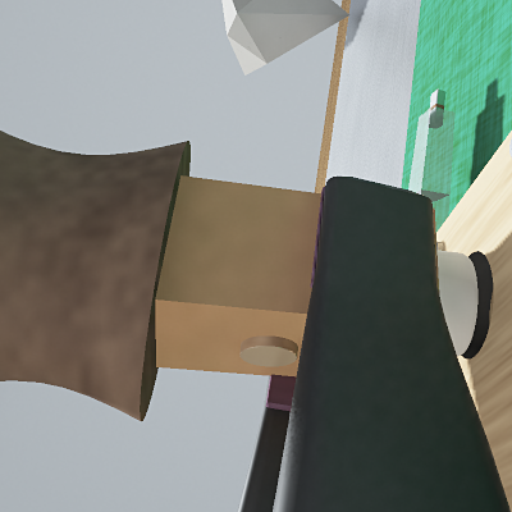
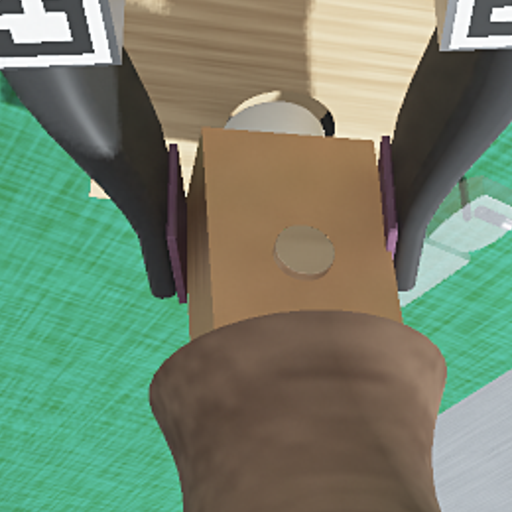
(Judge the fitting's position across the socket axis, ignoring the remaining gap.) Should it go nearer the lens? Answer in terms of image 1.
No
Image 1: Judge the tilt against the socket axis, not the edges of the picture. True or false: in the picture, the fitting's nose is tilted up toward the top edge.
True
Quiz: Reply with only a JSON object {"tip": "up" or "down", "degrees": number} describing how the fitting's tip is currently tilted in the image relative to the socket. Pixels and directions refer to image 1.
{"tip": "up", "degrees": 2}
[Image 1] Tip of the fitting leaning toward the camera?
Yes
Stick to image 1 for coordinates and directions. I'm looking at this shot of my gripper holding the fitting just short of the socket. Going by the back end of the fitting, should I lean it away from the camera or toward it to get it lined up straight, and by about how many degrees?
Toward the camera, 2°
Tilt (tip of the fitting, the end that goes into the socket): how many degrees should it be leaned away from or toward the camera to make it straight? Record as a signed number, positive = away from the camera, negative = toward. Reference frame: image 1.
2°
